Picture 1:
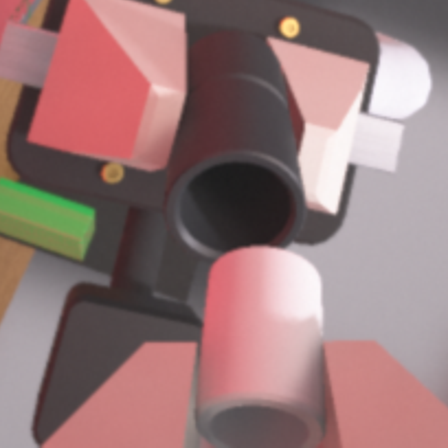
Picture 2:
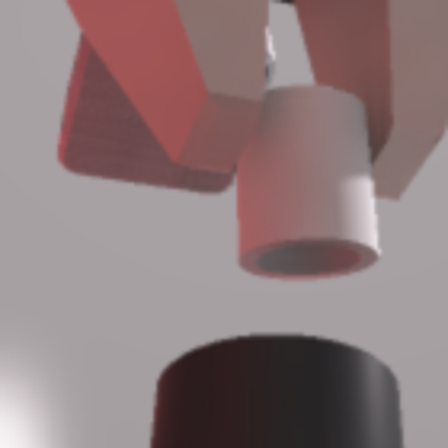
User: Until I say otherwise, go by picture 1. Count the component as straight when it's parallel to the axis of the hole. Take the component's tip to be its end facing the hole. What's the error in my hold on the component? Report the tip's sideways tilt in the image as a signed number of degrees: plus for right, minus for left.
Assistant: 6.6°
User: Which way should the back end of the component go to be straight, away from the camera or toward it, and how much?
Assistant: Toward the camera, 11.4 degrees.
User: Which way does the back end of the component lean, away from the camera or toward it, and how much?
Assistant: Away from the camera, 11.4 degrees.
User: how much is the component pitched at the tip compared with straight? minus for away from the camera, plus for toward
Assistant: +11.4°
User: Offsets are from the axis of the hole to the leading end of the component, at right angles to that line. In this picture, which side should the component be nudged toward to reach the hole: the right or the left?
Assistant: It should be nudged toward the left.
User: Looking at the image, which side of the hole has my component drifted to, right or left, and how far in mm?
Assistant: Right, 3 mm
